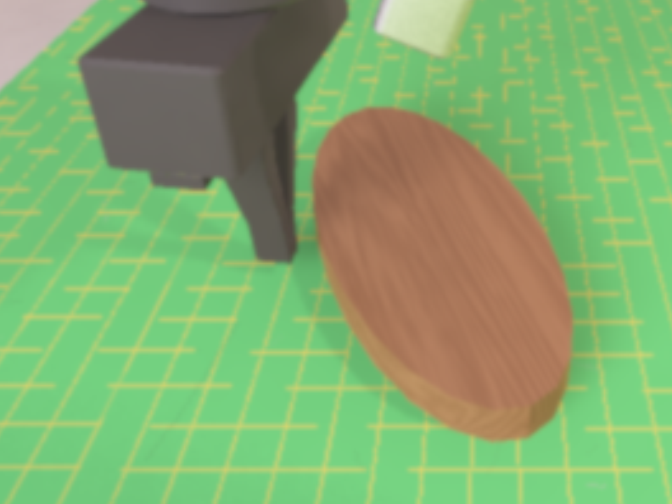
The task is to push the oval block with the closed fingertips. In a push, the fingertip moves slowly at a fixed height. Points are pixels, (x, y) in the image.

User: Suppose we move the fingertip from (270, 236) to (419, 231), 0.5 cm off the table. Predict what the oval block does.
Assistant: It slides, and turns clockwise by about 15° (seen from above).

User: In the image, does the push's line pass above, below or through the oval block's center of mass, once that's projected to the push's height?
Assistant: Above it

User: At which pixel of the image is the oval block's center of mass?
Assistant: (428, 236)
